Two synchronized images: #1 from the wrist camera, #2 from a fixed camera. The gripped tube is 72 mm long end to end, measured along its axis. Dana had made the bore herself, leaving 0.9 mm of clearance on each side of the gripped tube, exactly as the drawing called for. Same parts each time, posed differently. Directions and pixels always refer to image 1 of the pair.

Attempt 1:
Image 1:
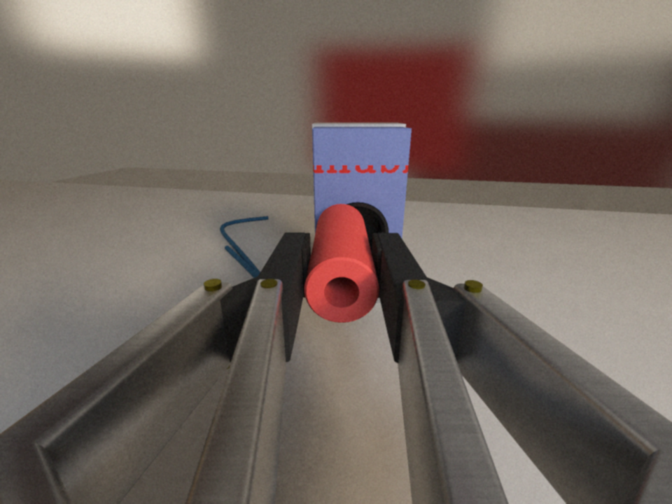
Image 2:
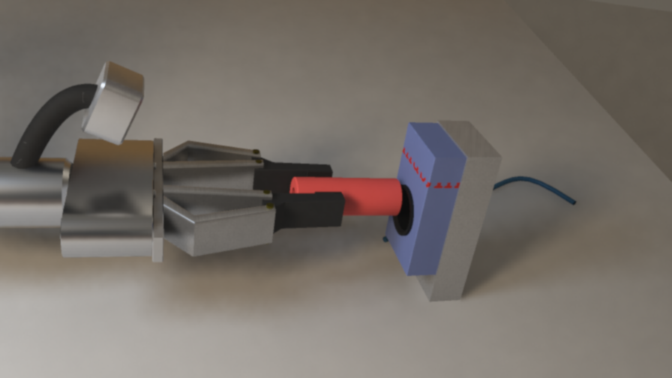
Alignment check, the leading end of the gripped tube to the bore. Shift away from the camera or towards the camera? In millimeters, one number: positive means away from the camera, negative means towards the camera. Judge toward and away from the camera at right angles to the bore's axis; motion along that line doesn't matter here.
+6

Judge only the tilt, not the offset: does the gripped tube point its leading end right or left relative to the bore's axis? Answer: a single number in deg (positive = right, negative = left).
+1

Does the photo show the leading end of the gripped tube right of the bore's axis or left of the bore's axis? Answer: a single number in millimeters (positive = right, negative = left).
-9

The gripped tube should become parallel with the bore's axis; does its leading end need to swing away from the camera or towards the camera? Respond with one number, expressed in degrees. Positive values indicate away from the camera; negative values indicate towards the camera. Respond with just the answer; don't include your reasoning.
-1
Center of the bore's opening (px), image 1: (357, 233)
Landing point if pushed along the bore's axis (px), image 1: (340, 225)

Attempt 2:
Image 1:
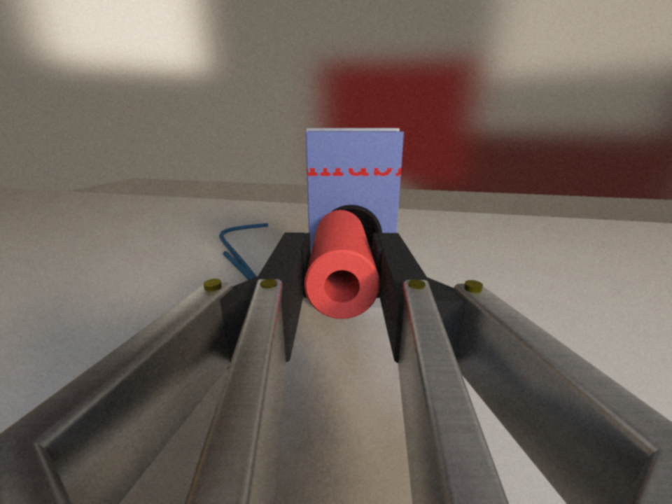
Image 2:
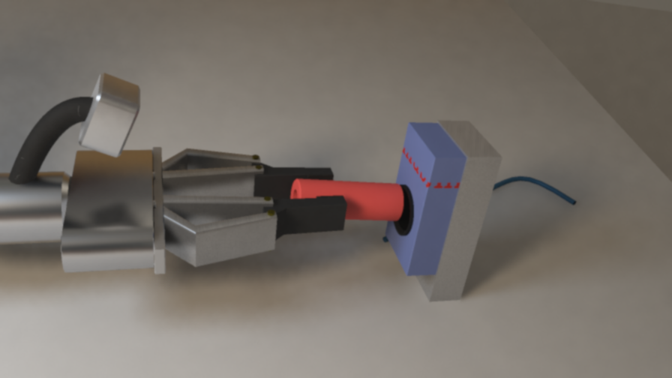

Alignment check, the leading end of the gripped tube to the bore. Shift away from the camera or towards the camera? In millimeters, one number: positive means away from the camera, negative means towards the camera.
+3

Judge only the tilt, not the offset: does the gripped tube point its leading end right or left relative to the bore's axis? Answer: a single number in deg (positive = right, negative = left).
-1

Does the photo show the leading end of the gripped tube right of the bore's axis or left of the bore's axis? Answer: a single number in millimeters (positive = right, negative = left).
-6

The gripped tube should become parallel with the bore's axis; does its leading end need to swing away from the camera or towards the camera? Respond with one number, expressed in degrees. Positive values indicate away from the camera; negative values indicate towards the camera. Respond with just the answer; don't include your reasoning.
-3
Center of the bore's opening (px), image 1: (350, 236)
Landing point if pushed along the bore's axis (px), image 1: (340, 232)

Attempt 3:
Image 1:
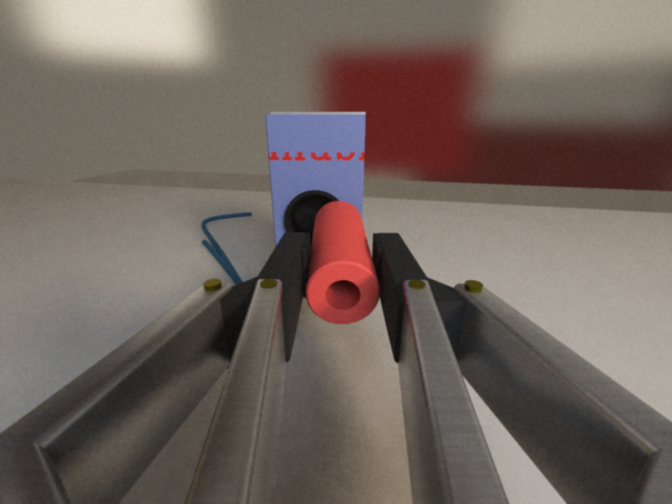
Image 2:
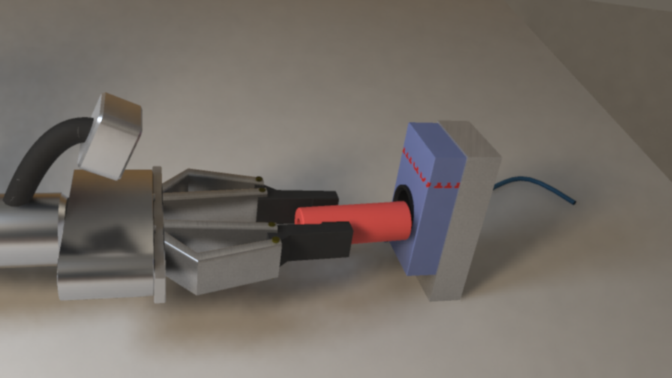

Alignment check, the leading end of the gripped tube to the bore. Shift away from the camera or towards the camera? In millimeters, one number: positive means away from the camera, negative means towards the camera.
+2

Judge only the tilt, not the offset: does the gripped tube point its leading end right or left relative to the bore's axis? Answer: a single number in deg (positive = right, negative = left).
-2

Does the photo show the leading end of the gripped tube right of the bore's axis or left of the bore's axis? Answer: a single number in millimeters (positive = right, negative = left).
+13

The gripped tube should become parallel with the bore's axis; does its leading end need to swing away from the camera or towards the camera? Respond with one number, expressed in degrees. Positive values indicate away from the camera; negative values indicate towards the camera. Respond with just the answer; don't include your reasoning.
+2
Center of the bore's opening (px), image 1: (315, 222)
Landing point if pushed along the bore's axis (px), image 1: (338, 222)

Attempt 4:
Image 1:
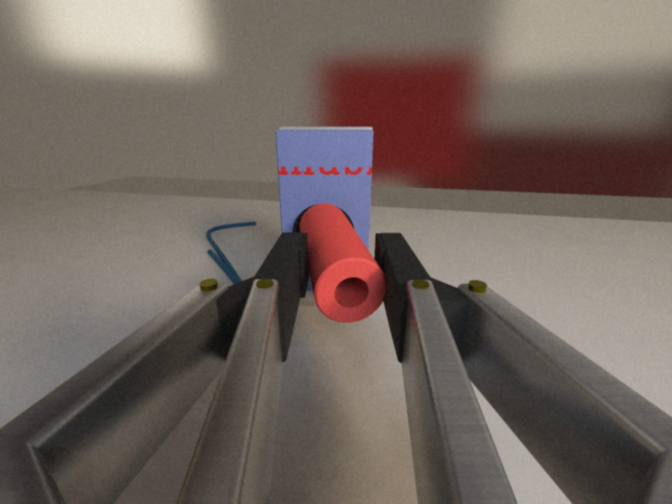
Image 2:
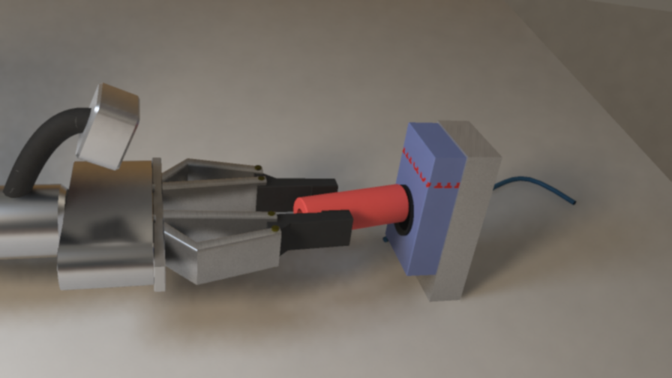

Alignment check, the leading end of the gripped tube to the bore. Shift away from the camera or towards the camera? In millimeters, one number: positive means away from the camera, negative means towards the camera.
+6

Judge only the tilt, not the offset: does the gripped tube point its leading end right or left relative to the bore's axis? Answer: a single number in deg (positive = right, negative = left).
-10

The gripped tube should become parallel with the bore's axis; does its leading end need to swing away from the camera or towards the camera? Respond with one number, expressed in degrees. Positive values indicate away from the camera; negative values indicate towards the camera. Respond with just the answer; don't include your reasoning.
0
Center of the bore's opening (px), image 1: (323, 235)
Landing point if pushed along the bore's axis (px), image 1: (323, 224)

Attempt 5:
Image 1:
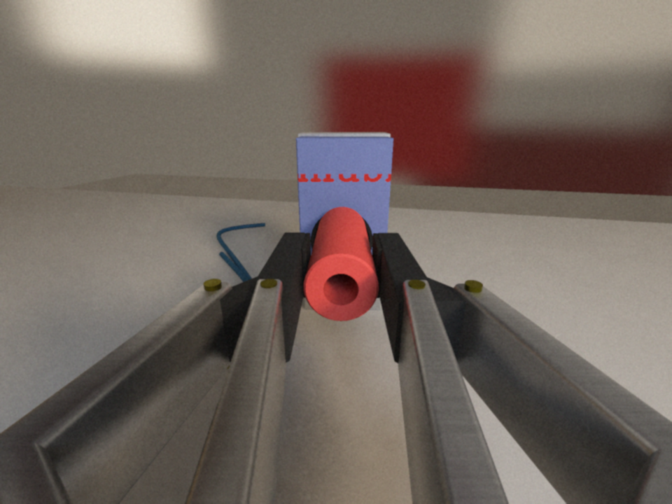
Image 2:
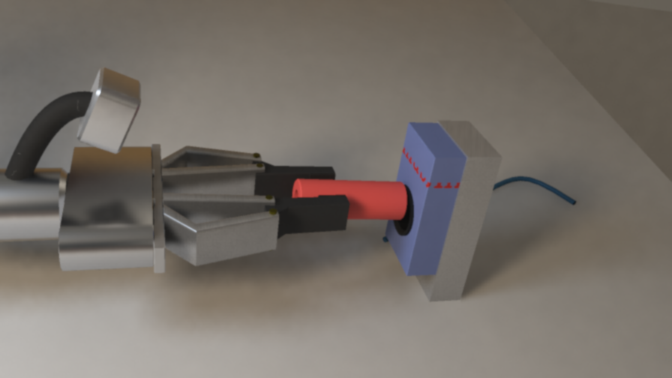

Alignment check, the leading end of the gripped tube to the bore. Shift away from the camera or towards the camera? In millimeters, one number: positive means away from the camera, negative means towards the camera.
+8

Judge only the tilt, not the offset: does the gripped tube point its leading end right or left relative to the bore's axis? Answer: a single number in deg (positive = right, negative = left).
0

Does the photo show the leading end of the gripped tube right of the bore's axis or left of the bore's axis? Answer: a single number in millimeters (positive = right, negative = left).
0

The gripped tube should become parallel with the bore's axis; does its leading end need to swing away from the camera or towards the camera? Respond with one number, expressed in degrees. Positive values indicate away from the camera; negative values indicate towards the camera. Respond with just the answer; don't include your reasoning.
-2
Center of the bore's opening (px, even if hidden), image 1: (341, 241)
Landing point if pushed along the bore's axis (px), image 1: (341, 228)

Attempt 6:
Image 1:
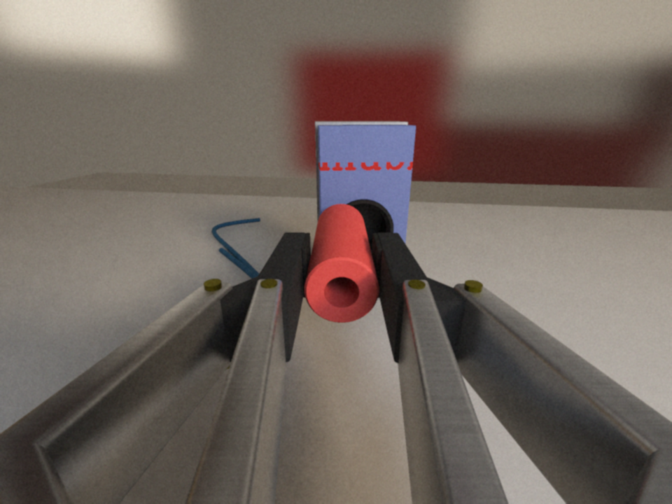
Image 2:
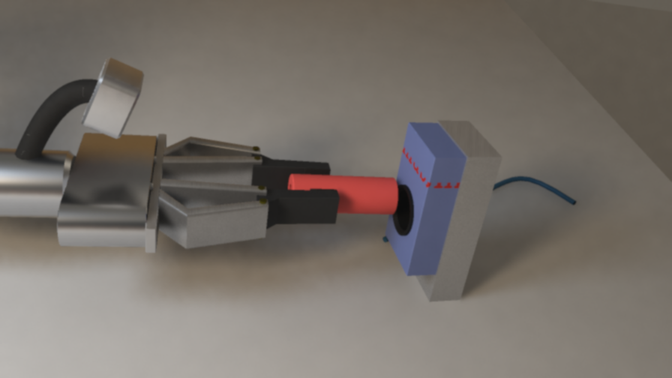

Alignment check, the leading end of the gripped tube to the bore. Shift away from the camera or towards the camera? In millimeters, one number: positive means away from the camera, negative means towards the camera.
+7

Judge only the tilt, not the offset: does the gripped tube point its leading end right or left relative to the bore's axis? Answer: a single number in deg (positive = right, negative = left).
+4

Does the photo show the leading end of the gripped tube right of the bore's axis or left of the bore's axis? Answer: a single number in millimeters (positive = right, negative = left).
-11
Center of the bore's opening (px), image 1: (362, 230)
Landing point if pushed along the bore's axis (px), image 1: (340, 225)
